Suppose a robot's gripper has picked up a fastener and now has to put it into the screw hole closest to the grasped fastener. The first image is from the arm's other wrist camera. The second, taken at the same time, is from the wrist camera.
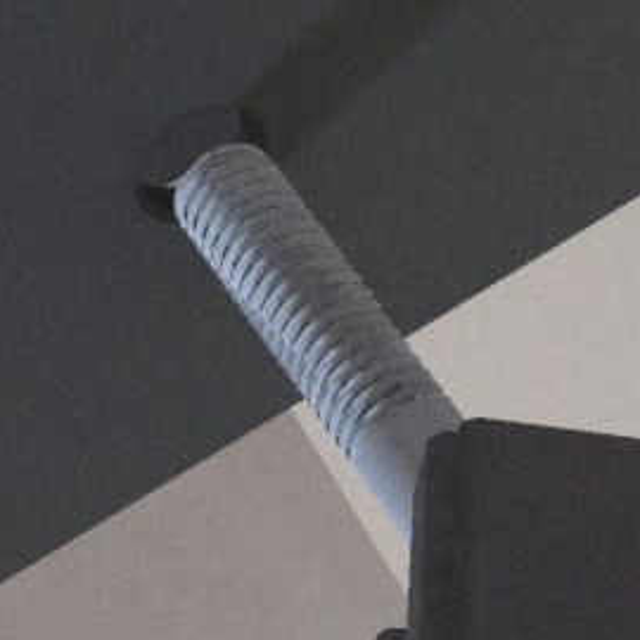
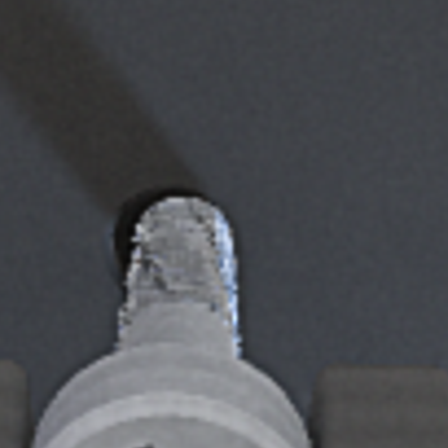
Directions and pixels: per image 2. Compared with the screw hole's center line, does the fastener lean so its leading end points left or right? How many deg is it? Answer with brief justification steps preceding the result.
Leading end at (183, 242)
30 mm back along its center line: (175, 390)
If it were straight, that would be at (187, 400)
The difference has a component of 11.8 px left
At about 16.47 px/mm, that's 11.8 / 16.47 = 0.7 mm
Its tail end leans asin(0.7 / 30) = 1° that way, so its leading end points right
Final answer: 1° right
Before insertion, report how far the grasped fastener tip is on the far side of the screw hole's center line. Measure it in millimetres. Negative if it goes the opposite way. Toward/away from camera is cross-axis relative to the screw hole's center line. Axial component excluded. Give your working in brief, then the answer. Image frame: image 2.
Image 2: leading end at (183, 242), screw hole at (168, 248)
Image 1: leading end at (221, 186), screw hole at (201, 165)
Let g be the gap along the axis, d the offset away from image 2's camera, and s the offset to the right in image 2
s ≈ 1.2 mm
In image 2 it looks -0.5 mm out along the axis: 0.32 g + 0.95 d - 0.01 s = -0.5
In image 1 it looks 1.9 mm out along the axis: 0.77 g - 0.26 d + 0.59 s = 1.9
Solving: g = 1.2 mm, d = -0.9 mm
Final answer: -0.9
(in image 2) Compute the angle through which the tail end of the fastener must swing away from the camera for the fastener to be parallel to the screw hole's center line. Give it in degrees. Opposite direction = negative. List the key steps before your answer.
If it were straight, the fastener would be seen about 19° from end-on
It's seen about 17° from end-on
Its tail end leans 19 - 17 = 2° towards the camera, so its leading end points away from the camera
Final answer: 2
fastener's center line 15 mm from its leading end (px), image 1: (330, 335)
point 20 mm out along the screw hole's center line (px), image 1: (342, 374)
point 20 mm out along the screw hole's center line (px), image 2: (168, 343)
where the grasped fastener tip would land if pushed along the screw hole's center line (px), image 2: (183, 237)
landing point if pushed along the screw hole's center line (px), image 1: (213, 174)
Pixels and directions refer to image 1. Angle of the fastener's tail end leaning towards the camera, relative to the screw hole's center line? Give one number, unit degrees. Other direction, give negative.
1
